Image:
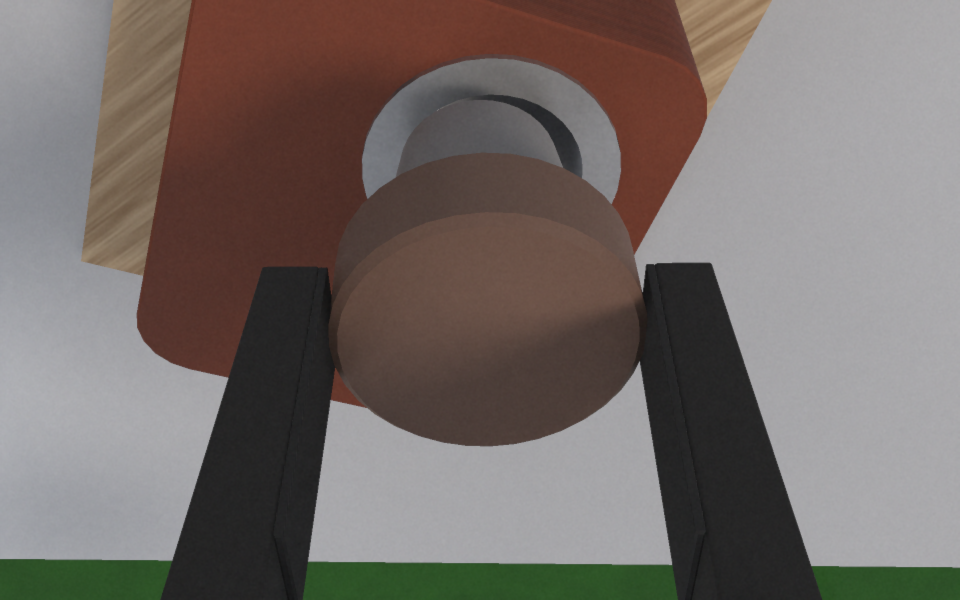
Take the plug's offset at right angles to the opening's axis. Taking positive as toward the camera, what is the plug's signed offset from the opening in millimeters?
+4.9 mm

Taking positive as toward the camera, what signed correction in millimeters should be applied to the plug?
-4.9 mm

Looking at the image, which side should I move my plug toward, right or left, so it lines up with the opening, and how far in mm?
Right, 1.7 mm

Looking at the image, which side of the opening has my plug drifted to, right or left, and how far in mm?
Left, 1.7 mm

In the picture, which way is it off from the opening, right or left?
left
